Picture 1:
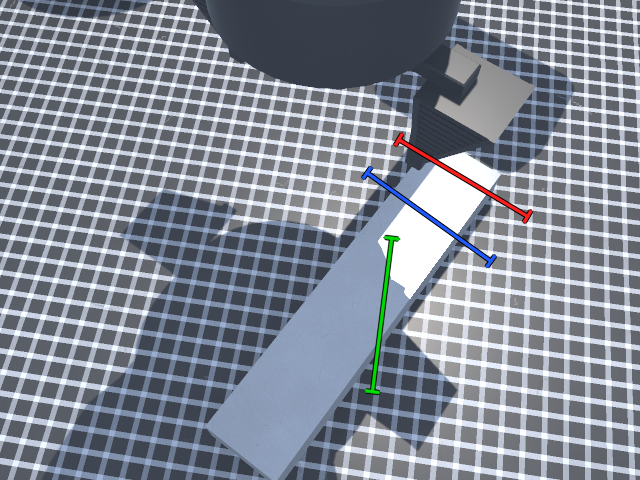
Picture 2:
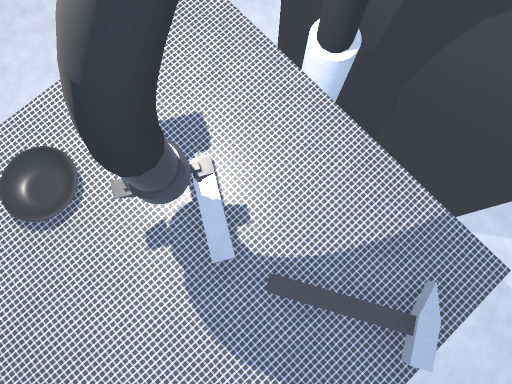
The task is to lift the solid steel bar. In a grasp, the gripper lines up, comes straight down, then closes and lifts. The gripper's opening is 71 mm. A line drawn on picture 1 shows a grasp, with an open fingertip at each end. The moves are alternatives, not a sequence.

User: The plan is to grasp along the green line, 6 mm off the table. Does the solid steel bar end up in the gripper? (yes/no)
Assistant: no

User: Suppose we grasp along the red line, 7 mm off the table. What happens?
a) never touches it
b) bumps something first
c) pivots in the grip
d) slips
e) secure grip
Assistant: c
